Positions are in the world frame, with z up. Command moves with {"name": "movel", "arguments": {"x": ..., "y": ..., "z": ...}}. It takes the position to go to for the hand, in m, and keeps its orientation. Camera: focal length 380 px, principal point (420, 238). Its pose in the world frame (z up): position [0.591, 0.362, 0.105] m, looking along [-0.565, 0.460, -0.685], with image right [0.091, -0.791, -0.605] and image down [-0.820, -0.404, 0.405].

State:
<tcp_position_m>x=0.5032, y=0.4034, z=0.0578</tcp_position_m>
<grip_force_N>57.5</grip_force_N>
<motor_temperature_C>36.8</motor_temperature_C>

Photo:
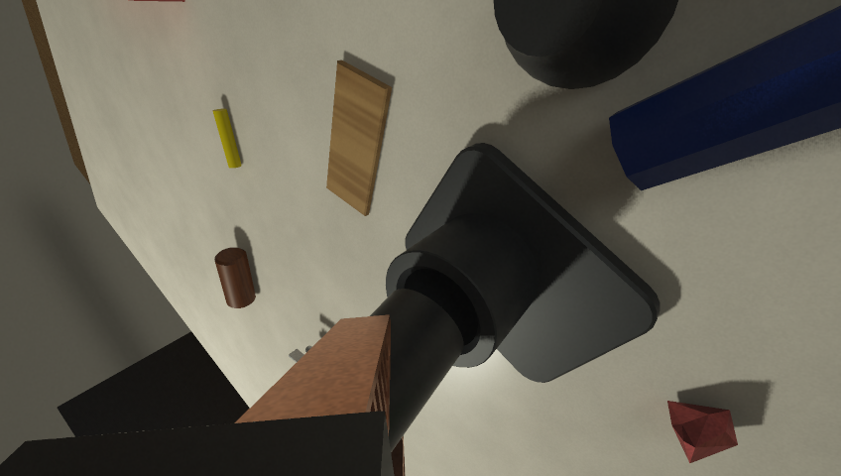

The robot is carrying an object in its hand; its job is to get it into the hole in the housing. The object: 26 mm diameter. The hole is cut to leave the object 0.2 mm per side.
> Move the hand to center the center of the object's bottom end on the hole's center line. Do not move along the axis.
{"name": "movel", "arguments": {"x": 0.5052, "y": 0.4030, "z": 0.0578}}
